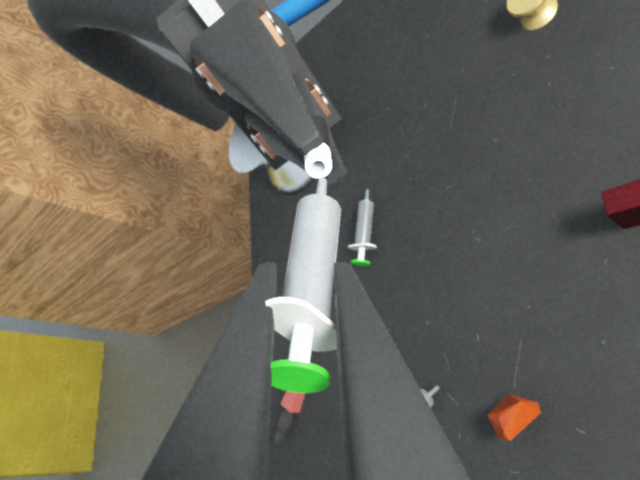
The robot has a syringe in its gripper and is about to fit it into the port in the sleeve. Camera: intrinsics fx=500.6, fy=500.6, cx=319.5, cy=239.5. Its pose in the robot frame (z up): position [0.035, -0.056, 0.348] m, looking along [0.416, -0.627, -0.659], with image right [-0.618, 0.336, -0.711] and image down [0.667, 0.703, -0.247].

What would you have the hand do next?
Swing the syringe's tail end 8 degrees to the right and 19 degrees nearer to the camera, pivoting on its tip. Move the syringe 1.2 mm to the left and 3.7 mm nearer to the camera. Then slide it straight in.
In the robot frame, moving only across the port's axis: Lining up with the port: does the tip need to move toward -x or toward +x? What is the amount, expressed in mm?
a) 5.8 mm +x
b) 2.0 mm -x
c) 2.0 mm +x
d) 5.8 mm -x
b
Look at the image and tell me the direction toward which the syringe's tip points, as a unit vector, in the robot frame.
[-0.33, -0.90, -0.28]
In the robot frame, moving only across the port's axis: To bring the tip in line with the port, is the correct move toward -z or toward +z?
+z
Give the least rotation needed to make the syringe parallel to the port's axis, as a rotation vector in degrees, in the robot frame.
[6, -8, 18]
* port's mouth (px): (318, 166)
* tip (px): (322, 180)
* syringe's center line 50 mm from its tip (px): (306, 304)
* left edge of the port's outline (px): (311, 167)
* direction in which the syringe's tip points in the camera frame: [0.10, -0.79, 0.61]
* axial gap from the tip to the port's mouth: 3.9 mm
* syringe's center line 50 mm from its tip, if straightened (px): (328, 265)
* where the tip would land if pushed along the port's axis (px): (322, 176)
